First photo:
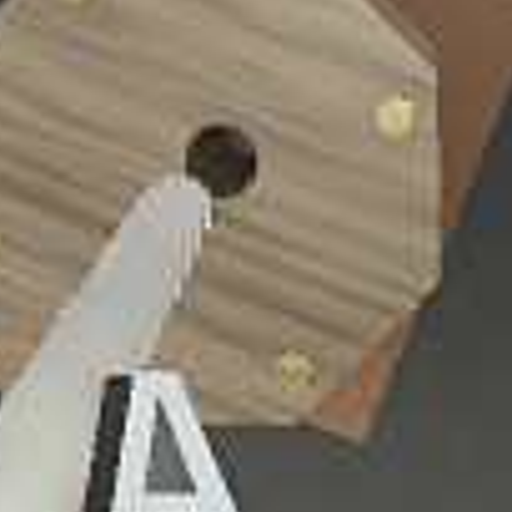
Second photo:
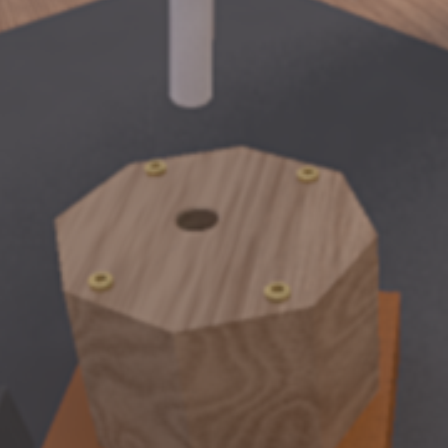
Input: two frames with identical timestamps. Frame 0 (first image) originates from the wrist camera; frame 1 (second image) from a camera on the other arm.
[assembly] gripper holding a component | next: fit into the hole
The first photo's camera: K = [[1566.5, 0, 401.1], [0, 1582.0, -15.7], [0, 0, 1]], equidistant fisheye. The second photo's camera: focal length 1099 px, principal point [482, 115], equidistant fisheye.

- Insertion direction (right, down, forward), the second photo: [-0.04, 0.89, 0.46]
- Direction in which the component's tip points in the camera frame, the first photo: [0.01, -0.11, 0.99]
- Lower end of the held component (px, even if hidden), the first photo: [178, 208]
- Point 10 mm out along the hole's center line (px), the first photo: [210, 172]
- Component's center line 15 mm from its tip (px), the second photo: [191, 37]
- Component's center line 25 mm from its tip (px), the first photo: [145, 265]
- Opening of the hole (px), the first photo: [219, 162]
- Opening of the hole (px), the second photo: [197, 218]
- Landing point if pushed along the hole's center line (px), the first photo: [213, 170]
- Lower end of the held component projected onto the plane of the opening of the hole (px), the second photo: [202, 219]
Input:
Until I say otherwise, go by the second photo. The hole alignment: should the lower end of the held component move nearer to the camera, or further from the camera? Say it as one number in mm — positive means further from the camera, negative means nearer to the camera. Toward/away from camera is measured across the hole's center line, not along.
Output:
0.8
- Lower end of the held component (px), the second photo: [190, 98]
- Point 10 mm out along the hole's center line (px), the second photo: [193, 183]
